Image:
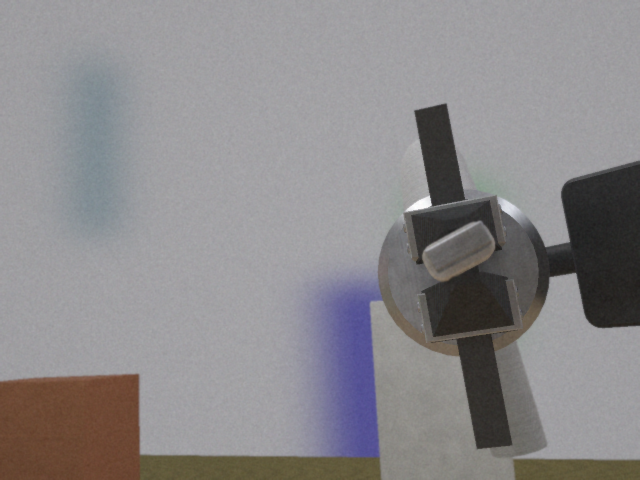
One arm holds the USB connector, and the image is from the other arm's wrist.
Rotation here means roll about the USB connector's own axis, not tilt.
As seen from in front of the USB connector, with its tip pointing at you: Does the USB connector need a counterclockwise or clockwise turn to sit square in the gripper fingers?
clockwise
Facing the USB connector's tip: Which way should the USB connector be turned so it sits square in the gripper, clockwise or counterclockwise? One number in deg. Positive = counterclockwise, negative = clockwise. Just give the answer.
-19
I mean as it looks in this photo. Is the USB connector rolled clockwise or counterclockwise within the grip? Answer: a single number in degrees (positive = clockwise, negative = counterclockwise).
-19
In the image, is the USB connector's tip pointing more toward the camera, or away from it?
toward
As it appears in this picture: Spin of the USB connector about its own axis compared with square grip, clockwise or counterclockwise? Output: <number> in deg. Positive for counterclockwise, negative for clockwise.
19
